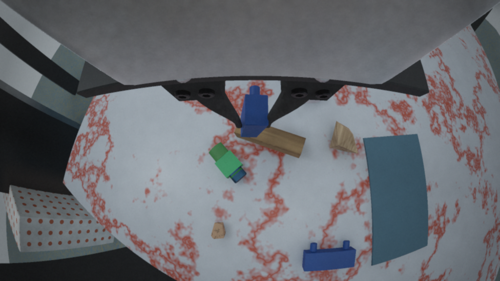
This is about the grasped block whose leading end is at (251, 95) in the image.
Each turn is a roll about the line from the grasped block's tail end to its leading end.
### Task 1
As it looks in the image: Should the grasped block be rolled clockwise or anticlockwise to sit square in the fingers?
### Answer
anticlockwise
